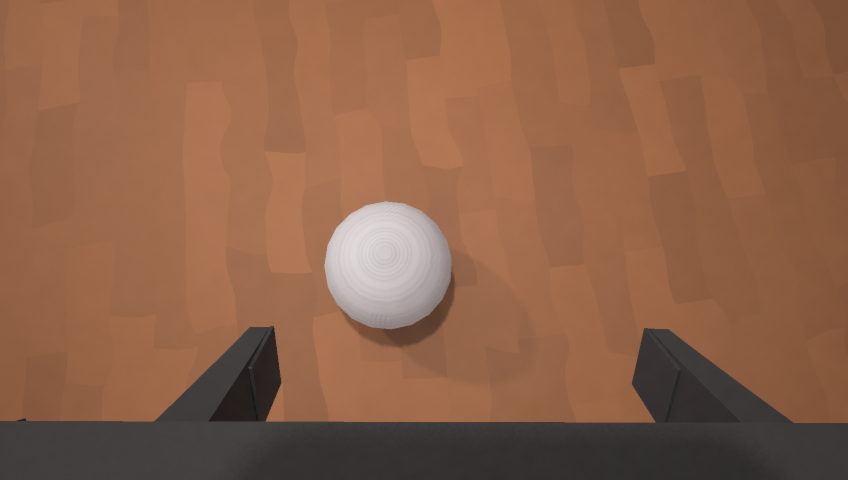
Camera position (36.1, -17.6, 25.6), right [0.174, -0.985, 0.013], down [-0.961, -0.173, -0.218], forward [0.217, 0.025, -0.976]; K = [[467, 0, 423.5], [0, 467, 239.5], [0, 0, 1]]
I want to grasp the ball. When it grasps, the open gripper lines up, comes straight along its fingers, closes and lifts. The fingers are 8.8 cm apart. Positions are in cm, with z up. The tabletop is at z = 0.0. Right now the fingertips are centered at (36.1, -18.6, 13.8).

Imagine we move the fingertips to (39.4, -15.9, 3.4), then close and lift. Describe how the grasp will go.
It's held firmly, and lifts cleanly.
